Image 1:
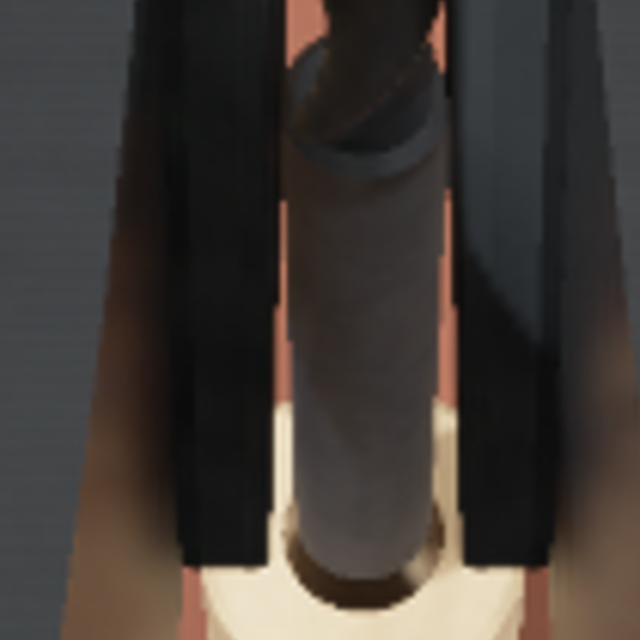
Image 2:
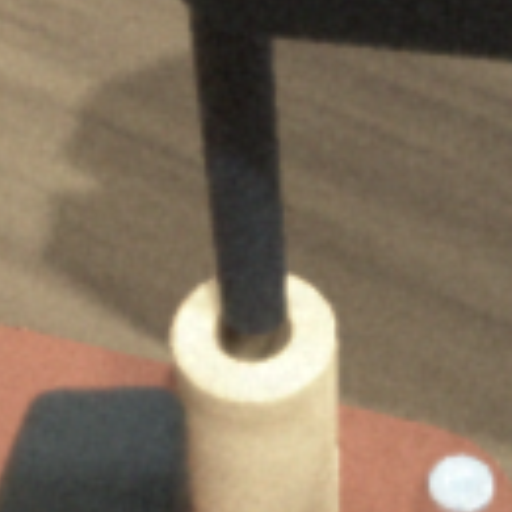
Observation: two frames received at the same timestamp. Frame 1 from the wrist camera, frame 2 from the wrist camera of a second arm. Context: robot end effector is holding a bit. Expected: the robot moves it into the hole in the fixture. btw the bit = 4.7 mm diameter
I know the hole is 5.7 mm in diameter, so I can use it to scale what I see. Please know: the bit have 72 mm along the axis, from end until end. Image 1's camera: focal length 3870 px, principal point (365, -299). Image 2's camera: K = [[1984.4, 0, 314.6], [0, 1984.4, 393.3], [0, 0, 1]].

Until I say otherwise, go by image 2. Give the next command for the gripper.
It's lined up and straight, so push it straight in.
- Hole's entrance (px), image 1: (363, 533)
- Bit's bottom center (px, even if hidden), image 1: (363, 518)
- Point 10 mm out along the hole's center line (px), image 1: (363, 426)
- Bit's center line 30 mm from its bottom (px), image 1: (364, 131)
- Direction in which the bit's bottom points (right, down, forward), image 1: [0.00, 0.54, 0.84]
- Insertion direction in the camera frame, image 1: [0.00, 0.53, 0.85]
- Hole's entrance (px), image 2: (253, 330)
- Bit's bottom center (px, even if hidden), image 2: (255, 312)
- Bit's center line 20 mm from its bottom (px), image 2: (238, 114)
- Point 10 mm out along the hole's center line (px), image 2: (246, 240)
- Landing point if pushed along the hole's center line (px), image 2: (256, 330)
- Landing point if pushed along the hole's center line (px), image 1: (363, 540)
